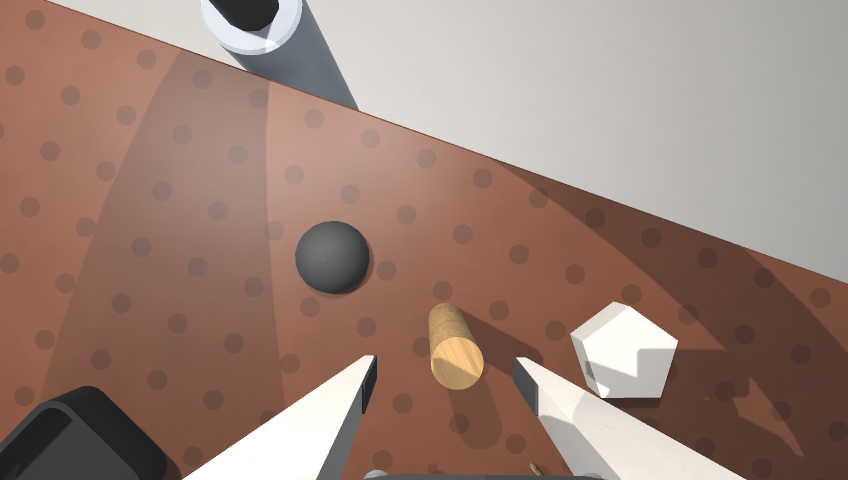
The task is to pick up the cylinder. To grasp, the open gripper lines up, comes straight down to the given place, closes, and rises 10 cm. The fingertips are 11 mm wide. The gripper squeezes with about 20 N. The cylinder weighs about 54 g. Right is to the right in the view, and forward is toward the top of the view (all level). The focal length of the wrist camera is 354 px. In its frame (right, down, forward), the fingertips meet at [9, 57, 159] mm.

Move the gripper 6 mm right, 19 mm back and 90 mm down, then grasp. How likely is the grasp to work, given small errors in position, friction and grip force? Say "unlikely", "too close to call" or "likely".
likely

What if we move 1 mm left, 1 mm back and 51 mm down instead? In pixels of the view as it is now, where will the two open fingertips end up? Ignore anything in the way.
[387, 338] and [489, 339]
